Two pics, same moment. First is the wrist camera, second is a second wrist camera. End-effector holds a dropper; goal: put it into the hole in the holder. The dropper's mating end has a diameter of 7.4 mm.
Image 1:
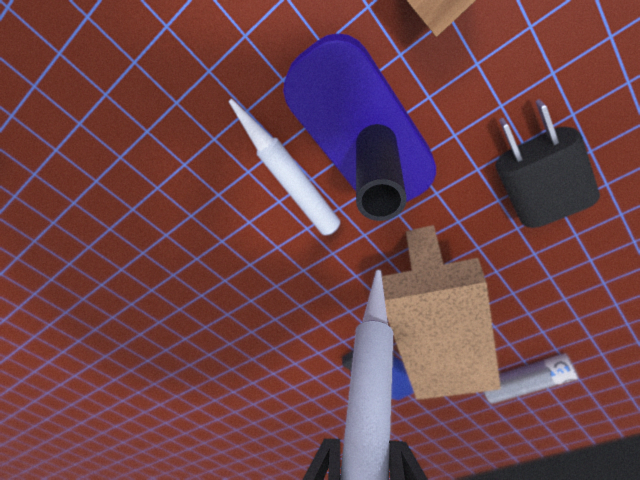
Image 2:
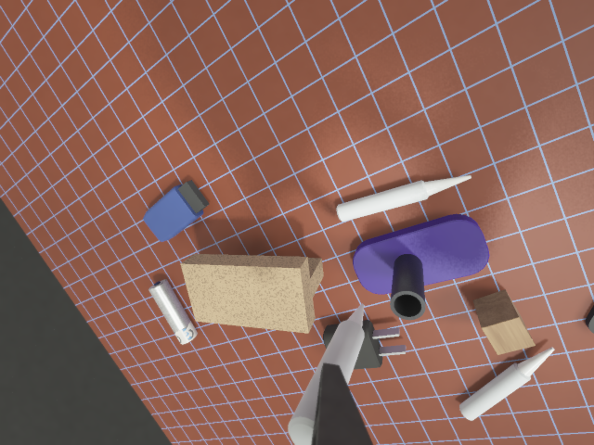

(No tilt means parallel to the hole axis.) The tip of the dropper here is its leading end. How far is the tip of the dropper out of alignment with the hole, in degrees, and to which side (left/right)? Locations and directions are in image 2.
4 degrees, right
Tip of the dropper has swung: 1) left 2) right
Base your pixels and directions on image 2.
2
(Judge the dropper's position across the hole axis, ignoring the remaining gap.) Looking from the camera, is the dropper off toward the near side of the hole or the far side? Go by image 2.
Near side
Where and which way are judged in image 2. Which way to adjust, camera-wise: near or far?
Far.
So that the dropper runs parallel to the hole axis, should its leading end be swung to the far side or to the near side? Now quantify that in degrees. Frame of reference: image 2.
near side, 6°
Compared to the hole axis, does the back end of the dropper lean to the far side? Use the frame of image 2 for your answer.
no
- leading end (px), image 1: (378, 271)
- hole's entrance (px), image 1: (381, 200)
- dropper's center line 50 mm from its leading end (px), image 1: (366, 443)
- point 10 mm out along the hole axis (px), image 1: (382, 221)
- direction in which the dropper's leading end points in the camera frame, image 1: [0.14, -0.69, 0.71]
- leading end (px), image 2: (362, 305)
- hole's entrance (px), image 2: (407, 305)
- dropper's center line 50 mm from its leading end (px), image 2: (327, 387)
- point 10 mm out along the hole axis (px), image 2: (407, 319)
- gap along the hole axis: 10.6 mm
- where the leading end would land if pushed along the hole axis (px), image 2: (365, 292)
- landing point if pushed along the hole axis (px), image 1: (377, 249)
